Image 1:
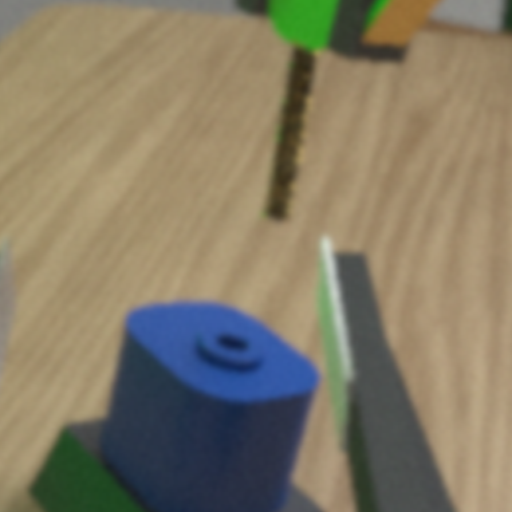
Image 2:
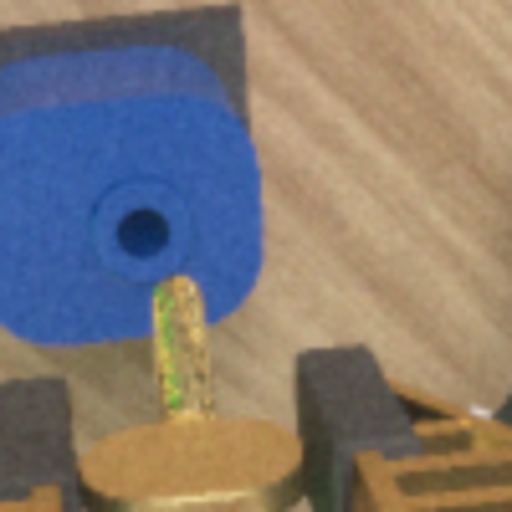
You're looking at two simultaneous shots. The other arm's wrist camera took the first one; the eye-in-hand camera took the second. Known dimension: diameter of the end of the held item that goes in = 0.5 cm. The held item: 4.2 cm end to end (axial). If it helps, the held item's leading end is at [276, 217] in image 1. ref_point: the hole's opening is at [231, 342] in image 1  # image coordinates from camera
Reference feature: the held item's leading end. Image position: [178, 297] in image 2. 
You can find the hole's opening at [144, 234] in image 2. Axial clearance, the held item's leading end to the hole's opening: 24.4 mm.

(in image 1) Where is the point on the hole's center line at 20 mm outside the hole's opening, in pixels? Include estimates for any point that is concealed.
[257, 237]
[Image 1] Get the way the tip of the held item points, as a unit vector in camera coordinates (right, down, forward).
[-0.14, 0.95, 0.29]
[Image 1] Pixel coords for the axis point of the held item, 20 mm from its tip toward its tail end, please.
[296, 101]
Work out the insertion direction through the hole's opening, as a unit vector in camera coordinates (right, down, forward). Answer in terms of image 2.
[-0.12, -0.52, 0.85]
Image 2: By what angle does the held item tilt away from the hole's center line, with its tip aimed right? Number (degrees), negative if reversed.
4
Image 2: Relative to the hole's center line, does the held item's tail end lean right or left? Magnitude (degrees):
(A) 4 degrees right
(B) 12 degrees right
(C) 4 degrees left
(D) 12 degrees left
C
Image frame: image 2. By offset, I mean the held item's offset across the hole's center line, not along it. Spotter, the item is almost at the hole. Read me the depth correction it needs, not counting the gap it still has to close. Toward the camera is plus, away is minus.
-1.2 mm
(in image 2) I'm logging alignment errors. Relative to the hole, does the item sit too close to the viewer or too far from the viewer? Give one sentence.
It sits too close to the viewer.
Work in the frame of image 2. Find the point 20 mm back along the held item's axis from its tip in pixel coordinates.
[185, 386]
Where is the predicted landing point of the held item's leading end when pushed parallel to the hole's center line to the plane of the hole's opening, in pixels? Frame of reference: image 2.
[156, 220]
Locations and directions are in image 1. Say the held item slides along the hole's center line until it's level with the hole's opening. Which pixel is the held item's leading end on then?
[243, 346]
